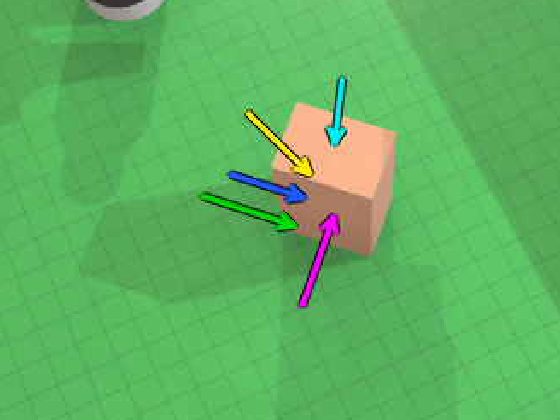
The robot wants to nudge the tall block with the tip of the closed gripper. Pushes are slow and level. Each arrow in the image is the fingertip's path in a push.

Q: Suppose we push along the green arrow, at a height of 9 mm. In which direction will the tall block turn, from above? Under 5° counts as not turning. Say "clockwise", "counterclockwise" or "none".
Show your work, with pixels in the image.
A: The push goes from [203, 196] to [293, 225].
In the image, it goes mostly right.
The center of mass is at [336, 183]. Projected to the push's height, it's at [337, 207].
The push's line passes below the center of mass.
Pushing right, below the center of mass, turns it counterclockwise.
Answer: counterclockwise
